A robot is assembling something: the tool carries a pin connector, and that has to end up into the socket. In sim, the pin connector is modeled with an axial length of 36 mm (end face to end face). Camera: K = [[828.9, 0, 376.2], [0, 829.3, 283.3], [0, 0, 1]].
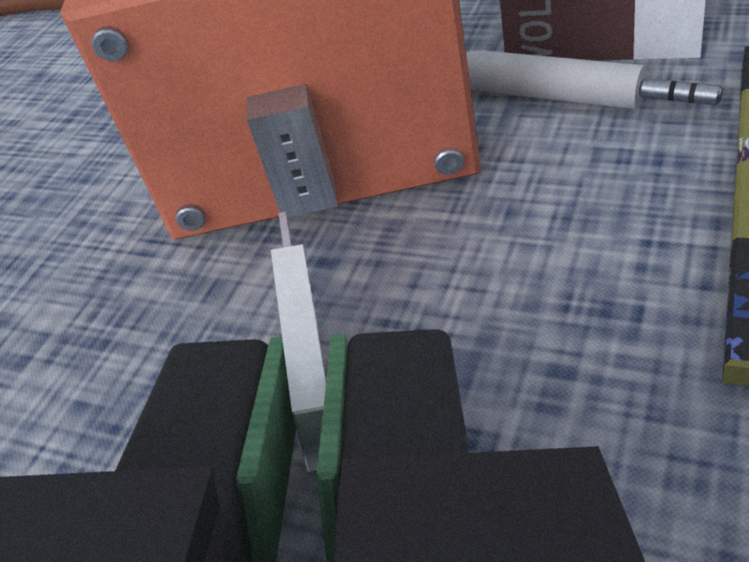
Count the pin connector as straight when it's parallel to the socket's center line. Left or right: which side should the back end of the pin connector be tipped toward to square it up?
Left
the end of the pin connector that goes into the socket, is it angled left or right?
left
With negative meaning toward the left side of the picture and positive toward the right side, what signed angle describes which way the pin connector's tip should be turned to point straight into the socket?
+5°
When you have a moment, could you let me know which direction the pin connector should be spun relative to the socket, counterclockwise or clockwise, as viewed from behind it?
Counterclockwise
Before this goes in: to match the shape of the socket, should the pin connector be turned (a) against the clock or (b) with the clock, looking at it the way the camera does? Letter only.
a
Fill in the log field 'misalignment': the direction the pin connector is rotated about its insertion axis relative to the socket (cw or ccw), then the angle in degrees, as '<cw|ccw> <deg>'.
cw 7
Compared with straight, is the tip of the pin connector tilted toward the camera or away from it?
The tip is tilted 5° toward the camera.
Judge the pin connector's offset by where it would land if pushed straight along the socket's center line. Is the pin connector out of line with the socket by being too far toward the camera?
No
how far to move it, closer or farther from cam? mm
closer, 4.4 mm
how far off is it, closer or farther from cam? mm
farther, 4.4 mm
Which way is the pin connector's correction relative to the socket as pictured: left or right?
Right
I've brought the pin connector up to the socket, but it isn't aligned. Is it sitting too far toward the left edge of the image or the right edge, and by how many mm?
The left edge, 1.5 mm
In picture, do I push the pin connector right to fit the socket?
Yes
